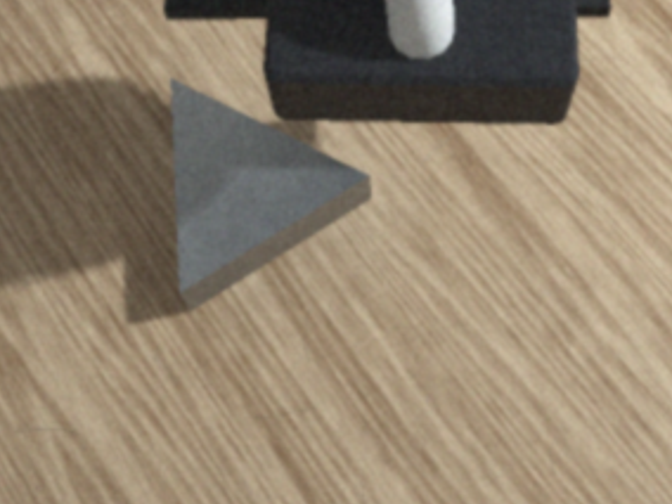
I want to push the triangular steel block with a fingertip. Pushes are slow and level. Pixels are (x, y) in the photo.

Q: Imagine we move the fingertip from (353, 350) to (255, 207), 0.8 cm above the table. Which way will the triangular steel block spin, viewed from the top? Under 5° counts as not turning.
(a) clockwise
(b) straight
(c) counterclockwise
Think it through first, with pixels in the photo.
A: In the photo, it goes mostly up.
The center of mass is at (243, 189).
The push's line passes through the center of mass.
Pushing up, through the center of mass, slides it with almost no turn.
Answer: b
